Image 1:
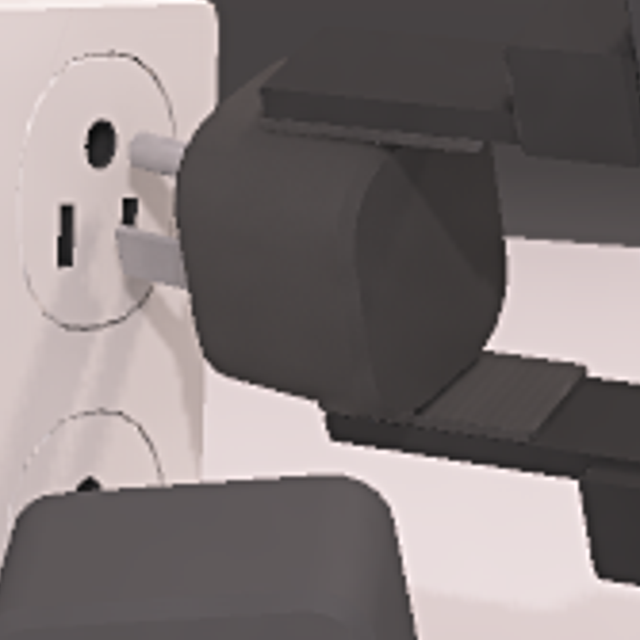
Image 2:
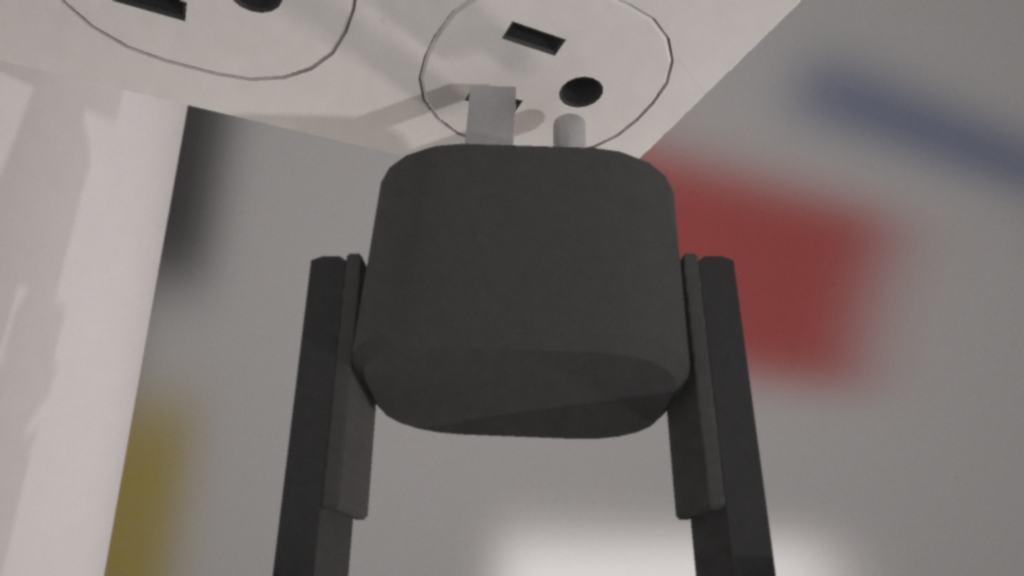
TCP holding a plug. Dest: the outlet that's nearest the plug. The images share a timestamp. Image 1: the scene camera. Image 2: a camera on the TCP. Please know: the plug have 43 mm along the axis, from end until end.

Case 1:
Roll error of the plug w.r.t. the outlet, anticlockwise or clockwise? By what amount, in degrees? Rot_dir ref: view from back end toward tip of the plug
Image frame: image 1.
anticlockwise, 26°

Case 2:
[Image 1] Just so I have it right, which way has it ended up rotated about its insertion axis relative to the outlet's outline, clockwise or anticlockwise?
Anticlockwise

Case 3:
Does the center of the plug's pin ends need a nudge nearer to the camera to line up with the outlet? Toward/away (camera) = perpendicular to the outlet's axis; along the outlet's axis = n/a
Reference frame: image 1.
yes

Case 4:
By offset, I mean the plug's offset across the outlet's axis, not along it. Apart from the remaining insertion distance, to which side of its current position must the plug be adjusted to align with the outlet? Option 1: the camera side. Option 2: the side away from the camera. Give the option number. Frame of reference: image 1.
1

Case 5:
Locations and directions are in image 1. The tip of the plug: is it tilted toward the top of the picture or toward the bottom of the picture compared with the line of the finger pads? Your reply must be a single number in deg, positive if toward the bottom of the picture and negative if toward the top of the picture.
-2

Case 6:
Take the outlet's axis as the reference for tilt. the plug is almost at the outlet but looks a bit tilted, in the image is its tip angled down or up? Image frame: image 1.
its tip is angled up.

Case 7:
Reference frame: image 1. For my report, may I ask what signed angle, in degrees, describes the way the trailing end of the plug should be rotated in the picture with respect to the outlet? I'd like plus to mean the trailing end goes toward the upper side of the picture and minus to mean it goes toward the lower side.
+6°
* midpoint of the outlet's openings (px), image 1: (99, 191)
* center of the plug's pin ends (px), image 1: (144, 189)
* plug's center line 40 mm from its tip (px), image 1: (411, 255)
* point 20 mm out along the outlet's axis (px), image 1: (231, 206)
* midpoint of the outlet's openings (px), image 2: (545, 81)
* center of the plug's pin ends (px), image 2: (529, 121)
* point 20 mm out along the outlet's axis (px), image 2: (557, 200)
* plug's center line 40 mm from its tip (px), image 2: (519, 376)
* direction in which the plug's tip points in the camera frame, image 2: [0.04, -0.87, 0.49]
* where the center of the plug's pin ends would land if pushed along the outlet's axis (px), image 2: (528, 107)
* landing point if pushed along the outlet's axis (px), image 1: (127, 187)
